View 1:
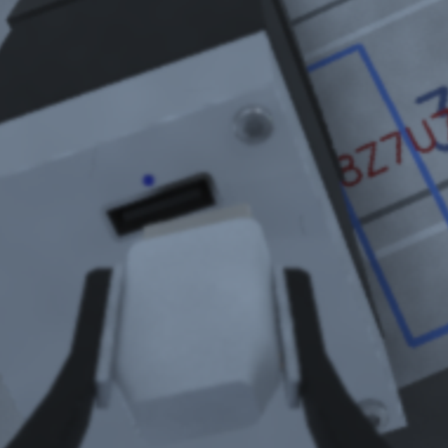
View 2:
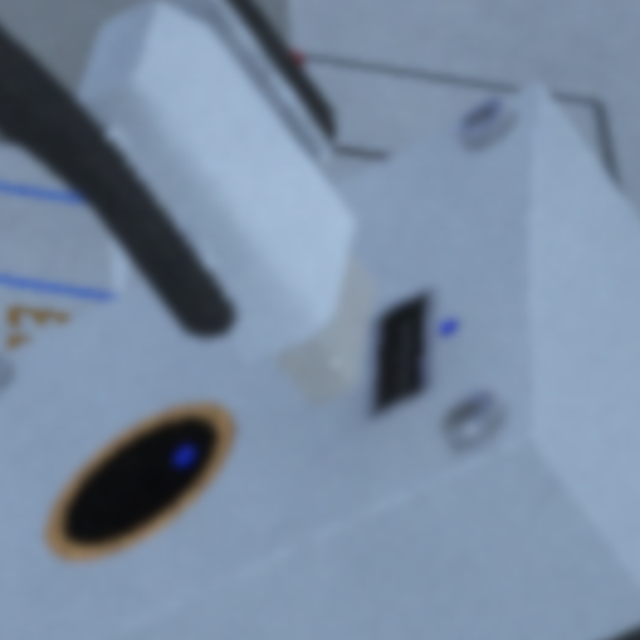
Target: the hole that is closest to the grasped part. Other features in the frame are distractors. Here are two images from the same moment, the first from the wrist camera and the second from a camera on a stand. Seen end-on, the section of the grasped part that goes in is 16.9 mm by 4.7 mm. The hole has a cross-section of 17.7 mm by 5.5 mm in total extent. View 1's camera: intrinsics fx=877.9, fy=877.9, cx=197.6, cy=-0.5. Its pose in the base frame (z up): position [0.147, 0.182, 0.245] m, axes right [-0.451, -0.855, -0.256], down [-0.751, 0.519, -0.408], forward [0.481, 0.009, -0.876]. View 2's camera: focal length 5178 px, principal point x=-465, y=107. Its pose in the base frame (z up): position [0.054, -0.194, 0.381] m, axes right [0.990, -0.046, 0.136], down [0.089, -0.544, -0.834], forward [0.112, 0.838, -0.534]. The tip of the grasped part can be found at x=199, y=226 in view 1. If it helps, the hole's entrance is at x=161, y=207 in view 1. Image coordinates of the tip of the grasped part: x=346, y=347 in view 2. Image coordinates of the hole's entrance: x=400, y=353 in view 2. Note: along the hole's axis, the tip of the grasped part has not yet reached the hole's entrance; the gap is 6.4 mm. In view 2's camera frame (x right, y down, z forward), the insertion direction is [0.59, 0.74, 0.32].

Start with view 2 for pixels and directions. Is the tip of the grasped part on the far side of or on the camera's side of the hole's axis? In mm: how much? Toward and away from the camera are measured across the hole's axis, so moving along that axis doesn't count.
Camera's side, 5 mm

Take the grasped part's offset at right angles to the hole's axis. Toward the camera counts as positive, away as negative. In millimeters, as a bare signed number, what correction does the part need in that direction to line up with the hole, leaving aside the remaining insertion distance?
-5

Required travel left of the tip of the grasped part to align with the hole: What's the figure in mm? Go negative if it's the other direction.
-4

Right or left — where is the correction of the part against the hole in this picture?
Right

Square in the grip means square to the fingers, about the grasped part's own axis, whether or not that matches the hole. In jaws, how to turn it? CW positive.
+15.5°

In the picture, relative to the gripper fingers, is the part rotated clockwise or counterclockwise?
It's rotated counterclockwise.

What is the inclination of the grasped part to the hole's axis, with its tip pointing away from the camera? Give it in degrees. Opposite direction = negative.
-1.0

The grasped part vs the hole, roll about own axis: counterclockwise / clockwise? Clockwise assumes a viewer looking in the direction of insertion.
Clockwise
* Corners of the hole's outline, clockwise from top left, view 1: x=105, y=210, x=205, y=177, x=217, y=204, x=117, y=237
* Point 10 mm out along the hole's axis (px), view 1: x=158, y=242
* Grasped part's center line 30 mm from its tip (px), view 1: x=197, y=363
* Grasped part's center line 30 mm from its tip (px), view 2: x=167, y=114
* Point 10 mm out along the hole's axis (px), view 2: x=344, y=277
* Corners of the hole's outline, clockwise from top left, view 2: x=379, y=315, x=427, y=291, x=421, y=392, x=372, y=416
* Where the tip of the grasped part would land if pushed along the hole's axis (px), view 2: x=382, y=396
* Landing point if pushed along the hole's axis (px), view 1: x=200, y=204
